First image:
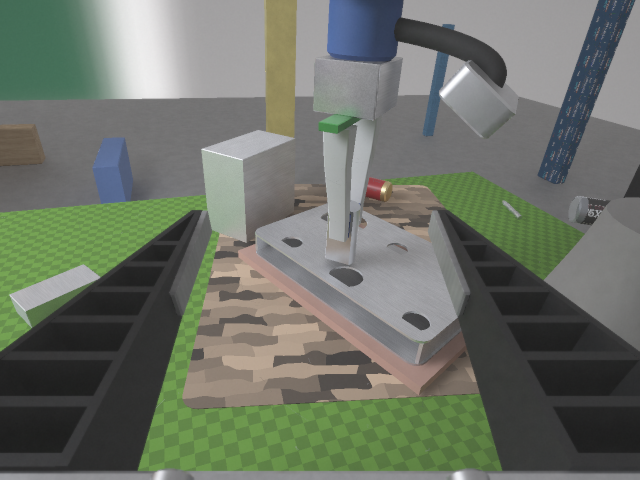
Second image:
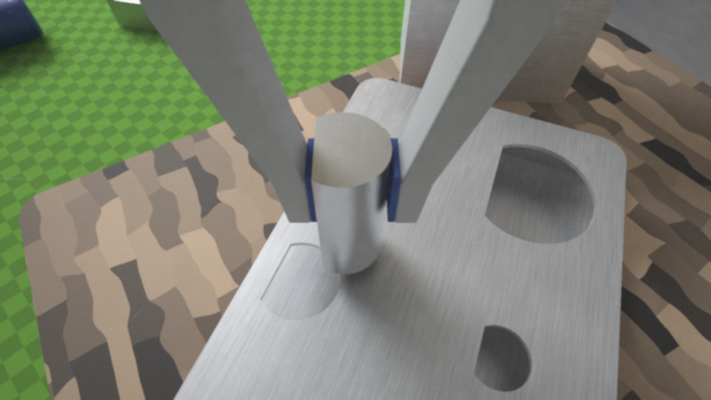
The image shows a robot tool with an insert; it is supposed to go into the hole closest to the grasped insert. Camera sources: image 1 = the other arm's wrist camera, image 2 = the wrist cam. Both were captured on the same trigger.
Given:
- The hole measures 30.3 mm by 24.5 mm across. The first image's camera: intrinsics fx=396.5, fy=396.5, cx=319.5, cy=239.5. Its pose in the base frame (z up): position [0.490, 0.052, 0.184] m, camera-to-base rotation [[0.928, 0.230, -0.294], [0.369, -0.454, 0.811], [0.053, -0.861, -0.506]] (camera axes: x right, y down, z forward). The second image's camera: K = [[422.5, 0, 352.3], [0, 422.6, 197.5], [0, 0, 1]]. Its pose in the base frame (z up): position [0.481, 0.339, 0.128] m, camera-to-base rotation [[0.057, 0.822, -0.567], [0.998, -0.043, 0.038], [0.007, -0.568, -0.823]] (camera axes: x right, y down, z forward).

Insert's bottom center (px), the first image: (340, 257)
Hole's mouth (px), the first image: (346, 276)
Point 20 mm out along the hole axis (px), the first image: (348, 256)
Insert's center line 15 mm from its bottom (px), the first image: (341, 243)
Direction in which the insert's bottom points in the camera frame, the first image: [-0.05, 0.86, 0.51]
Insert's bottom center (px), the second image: (345, 240)
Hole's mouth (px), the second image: (298, 279)
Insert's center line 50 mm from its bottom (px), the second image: (342, 151)
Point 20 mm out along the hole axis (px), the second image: (292, 254)
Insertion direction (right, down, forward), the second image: [-0.01, 0.57, 0.82]
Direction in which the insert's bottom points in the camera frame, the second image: [0.00, 0.57, 0.82]
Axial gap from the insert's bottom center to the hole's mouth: 6 mm
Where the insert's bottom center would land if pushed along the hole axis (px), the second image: (345, 247)
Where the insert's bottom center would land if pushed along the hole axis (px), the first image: (339, 262)
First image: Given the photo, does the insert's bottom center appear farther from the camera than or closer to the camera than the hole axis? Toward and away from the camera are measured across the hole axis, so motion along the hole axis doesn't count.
Farther
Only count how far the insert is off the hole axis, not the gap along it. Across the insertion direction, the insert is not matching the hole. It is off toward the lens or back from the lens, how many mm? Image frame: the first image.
Back from the lens, 20 mm.
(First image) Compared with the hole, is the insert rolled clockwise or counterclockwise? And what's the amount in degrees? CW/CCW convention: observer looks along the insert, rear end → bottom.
Counterclockwise, 21.9°
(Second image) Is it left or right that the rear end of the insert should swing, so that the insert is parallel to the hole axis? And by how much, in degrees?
Right, 0.4°
